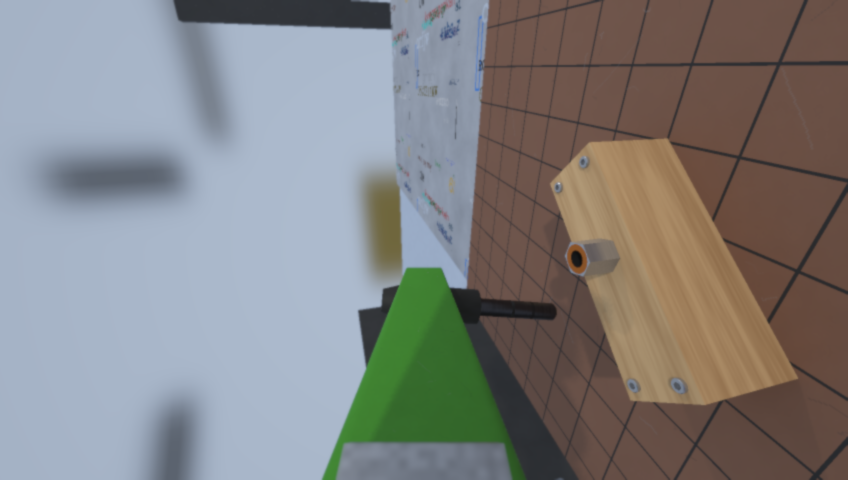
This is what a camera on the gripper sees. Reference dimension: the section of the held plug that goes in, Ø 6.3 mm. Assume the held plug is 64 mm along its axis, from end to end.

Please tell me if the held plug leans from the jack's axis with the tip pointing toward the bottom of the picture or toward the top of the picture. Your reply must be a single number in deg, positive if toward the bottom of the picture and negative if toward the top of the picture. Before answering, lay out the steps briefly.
Tip at (553, 311)
50 mm back along its center line: (421, 302)
If it were straight, that would be at (424, 335)
The difference has a component of 31.8 px toward the top of the picture
At about 2.96 px/mm, that's 31.8 / 2.96 = 10.7 mm
Its back end leans asin(10.7 / 50) = 12° that way, so its tip points toward the bottom of the picture
So: 12

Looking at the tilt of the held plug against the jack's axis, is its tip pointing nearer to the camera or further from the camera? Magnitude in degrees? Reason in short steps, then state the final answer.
If it were straight, the held plug would be seen about 58° from end-on
It's seen about 61° from end-on
Its back end leans 61 - 58 = 3° further from the camera, so its tip points nearer to the camera
So: Nearer, 3°
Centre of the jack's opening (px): (576, 258)
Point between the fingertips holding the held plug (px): (424, 291)
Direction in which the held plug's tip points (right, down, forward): [0.99, 0.09, 0.13]
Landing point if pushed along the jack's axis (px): (584, 306)
